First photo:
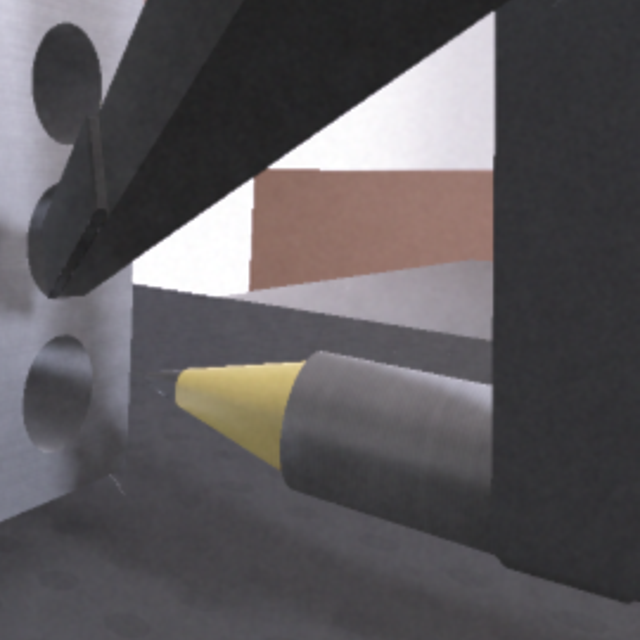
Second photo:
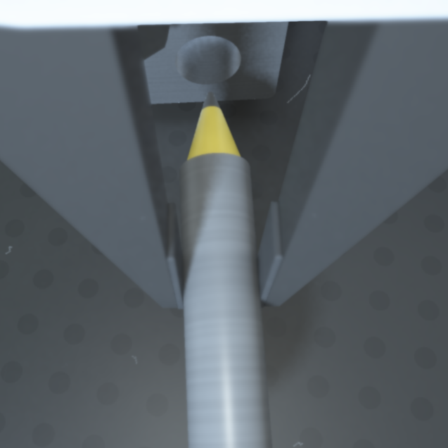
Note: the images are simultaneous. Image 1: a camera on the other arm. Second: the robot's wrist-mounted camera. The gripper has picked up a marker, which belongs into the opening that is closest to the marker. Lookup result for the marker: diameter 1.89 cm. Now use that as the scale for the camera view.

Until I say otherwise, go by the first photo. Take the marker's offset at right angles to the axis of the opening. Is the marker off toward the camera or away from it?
toward

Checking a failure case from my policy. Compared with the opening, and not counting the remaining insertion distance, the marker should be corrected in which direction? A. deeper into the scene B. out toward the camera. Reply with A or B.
A

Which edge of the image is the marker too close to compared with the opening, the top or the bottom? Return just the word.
top

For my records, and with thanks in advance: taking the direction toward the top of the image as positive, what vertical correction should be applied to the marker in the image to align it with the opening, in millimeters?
-5 mm

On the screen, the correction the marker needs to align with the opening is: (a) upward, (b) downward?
(b) downward

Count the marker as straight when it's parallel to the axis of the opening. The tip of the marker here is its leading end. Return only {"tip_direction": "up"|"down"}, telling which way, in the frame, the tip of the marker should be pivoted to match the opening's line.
{"tip_direction": "down"}

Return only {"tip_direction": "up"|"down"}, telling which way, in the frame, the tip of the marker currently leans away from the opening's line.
{"tip_direction": "up"}

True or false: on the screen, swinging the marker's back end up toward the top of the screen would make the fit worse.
False
